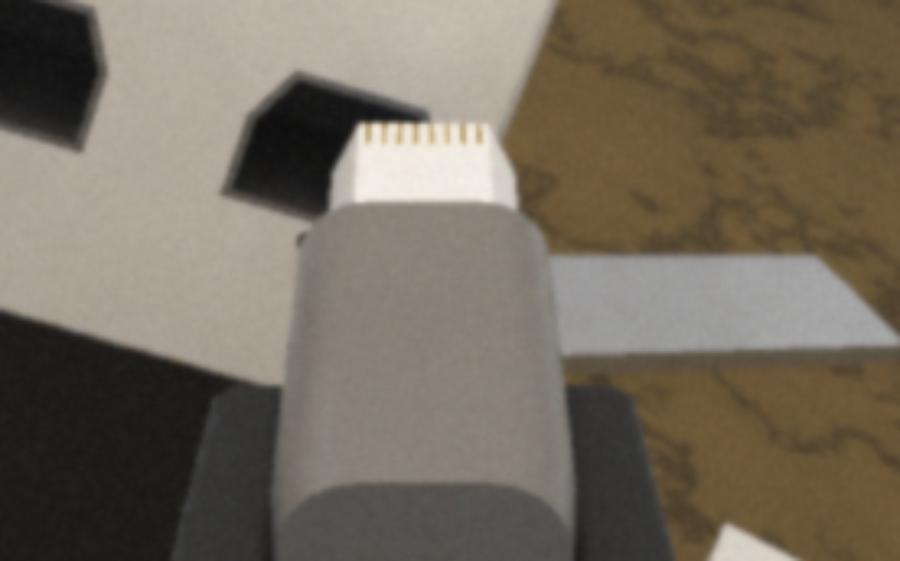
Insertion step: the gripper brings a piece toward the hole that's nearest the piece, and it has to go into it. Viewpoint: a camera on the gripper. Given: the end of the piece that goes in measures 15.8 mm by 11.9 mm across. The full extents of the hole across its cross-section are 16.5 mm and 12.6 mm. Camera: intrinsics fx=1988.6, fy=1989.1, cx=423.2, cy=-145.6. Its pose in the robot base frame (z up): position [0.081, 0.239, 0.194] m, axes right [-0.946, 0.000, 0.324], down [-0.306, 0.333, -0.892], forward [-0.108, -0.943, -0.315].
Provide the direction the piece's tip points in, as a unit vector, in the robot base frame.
[0.00, -1.00, 0.00]
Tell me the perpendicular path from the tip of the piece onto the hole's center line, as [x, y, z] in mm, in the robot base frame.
[7.1, 0.0, -3.3]
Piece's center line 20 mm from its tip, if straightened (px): x=423, y=309
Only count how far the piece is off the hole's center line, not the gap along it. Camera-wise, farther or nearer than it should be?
Nearer
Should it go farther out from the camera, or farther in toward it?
Farther out from the camera, 1.2 mm.
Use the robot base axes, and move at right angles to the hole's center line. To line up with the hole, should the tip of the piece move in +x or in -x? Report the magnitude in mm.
7.1 mm +x
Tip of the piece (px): x=423, y=183
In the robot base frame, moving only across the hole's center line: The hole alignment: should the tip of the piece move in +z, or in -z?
-z
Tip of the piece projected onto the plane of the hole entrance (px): x=423, y=149
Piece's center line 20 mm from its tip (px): x=423, y=309
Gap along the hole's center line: 6.4 mm
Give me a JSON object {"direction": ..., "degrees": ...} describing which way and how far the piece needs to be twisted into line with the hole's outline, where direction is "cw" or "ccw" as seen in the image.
{"direction": "cw", "degrees": 18.9}
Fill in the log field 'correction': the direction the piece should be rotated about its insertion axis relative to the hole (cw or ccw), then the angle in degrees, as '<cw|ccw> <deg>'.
cw 18.9
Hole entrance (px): x=337, y=157
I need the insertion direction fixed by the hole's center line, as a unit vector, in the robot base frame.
[0.00, -1.00, 0.00]
